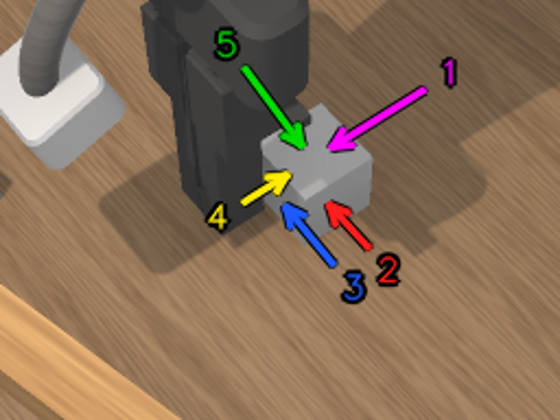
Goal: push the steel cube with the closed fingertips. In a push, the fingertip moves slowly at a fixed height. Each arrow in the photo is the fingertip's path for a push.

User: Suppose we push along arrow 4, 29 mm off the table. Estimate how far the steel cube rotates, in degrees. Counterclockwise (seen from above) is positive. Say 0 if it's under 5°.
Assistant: 0
